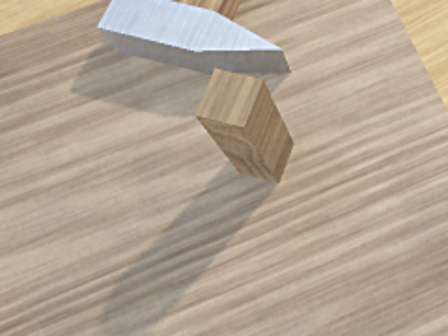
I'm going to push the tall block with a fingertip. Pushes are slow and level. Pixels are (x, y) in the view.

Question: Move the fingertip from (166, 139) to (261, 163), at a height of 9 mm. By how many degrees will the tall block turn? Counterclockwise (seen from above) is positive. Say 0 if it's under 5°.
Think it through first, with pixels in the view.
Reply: In the view, it goes mostly right.
The center of mass is at (250, 130). Projected to the push's height, it's at (263, 151).
The push's line passes below the center of mass.
Pushing right, below the center of mass, turns it counterclockwise.
Answer: 66
